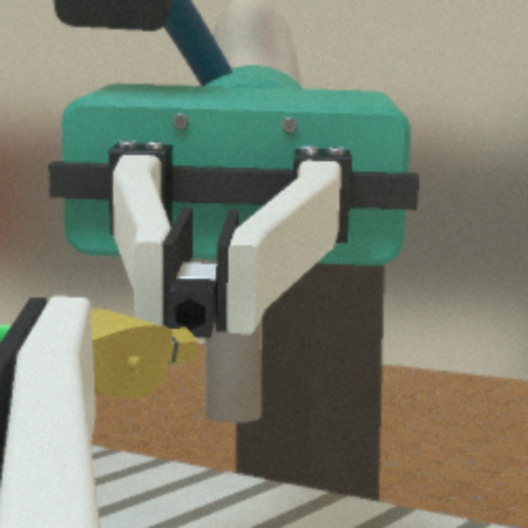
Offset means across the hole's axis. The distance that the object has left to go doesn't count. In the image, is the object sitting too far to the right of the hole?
Yes

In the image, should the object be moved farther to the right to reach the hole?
No

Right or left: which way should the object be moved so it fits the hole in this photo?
left

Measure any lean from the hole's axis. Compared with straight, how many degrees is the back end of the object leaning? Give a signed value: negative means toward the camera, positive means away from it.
-3°

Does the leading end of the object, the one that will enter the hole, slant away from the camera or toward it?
away

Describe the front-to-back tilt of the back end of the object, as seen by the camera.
Leaning toward the camera

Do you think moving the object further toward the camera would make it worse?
Yes

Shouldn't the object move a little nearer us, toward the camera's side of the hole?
No

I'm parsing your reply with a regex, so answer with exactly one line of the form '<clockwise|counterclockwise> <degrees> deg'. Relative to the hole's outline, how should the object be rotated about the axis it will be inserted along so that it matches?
counterclockwise 6 deg

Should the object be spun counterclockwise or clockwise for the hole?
Counterclockwise

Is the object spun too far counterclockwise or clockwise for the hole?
Clockwise

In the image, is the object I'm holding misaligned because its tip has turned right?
Yes
